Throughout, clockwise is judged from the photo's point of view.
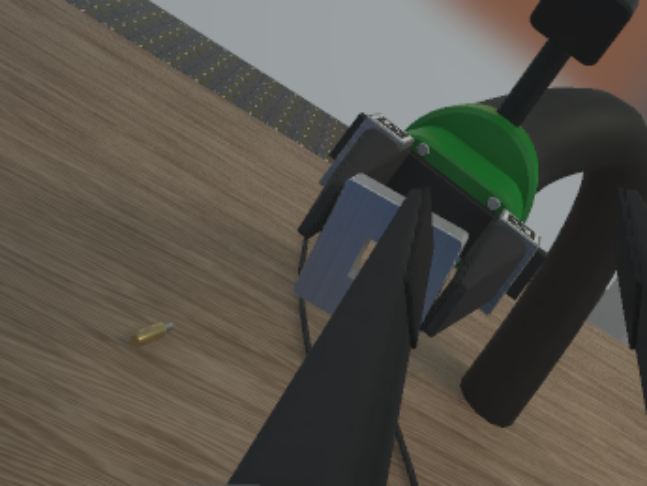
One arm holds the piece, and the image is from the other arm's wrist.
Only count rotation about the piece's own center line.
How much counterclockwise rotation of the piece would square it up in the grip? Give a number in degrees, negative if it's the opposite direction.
-8.8
